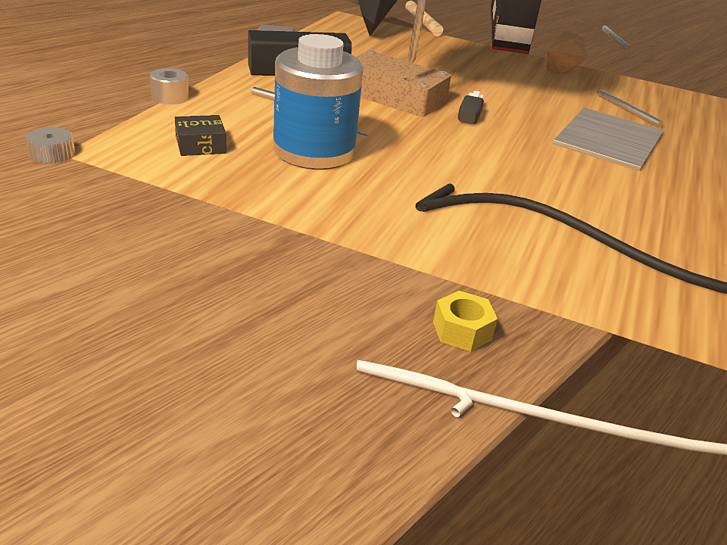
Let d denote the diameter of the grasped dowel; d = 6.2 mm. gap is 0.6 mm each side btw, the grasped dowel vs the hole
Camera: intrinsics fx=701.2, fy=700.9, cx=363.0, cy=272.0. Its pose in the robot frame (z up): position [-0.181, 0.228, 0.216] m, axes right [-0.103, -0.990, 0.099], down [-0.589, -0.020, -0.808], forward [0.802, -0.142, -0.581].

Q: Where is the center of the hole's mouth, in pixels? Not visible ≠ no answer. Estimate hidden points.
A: [408, 79]
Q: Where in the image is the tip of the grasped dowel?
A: [410, 63]
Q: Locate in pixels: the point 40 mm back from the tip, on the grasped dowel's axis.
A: [420, 9]
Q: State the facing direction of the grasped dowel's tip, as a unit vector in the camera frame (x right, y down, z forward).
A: [-0.14, 0.85, 0.51]
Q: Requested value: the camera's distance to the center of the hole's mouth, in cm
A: 57.2 cm
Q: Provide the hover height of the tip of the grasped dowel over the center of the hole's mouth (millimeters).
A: 14.1 mm
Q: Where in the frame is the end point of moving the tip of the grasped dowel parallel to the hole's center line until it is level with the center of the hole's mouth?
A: [408, 81]
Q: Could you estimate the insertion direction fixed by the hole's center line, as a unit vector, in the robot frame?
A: [0.00, 0.00, -1.00]
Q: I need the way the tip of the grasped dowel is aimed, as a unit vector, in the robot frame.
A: [-0.07, 0.05, -1.00]
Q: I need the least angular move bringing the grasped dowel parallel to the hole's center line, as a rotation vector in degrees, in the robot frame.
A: [-3, -4, 0]
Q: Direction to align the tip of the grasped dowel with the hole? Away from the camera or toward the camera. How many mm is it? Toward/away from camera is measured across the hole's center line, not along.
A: Hard to tell from this view: probably between 1.0 mm toward and 9.0 mm away. A closer look or another angle would help.
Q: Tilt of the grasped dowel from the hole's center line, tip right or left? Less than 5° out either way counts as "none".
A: none
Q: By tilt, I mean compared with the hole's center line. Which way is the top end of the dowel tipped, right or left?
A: It's tipped right.
